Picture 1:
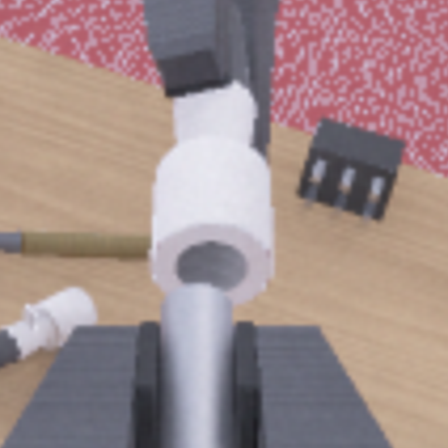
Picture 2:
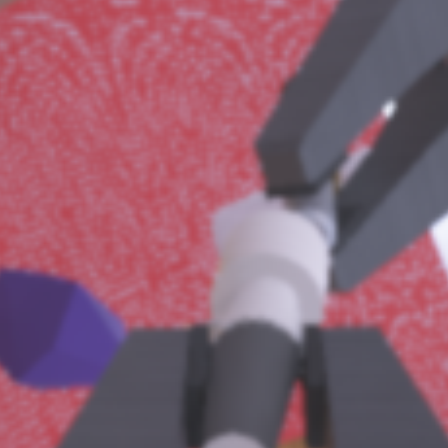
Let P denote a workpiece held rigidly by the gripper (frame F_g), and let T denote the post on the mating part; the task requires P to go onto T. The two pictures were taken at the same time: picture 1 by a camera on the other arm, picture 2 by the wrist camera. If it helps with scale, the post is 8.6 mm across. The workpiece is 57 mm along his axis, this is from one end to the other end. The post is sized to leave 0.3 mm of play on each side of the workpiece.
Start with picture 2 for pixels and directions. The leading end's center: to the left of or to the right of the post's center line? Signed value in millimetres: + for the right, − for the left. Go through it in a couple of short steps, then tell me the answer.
Leading end at (275, 257), post at (307, 237)
Gap along the axis ≈ 9.4 mm
Pushed straight on, it lands at (277, 233)
Its miss has a component of 30.7 px to the left
Scale that way ≈ 6.44 px/mm
Offset = 30.7 / 6.44 = 4.8 mm
=> -4.8
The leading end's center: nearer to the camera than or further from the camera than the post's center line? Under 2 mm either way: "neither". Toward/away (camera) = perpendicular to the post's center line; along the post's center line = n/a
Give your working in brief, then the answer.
Picture 2: leading end at (275, 257), post at (307, 237)
Picture 1: leading end at (211, 268), post at (197, 301)
Let g be the gap along the axis, d the offset away from picture 2's camera, and s the offset to the right in picture 2
s ≈ -4.8 mm
In picture 2 it looks 3.0 mm out along the axis: 0.38 g + 0.92 d + 0.03 s = 3.0
In picture 1 it looks 4.2 mm out along the axis: 0.75 g - 0.19 d + 0.63 s = 4.2
Solving: g = 9.5 mm, d = -0.5 mm
=> neither
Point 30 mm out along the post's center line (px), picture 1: (197, 133)
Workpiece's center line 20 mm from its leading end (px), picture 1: (213, 166)
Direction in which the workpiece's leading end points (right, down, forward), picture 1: [0.00, 0.67, -0.74]
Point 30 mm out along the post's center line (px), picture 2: (308, 323)
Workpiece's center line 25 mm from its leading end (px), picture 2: (261, 333)
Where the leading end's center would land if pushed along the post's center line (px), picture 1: (212, 325)
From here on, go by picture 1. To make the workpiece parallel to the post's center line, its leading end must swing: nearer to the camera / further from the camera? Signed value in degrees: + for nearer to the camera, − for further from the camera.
-3
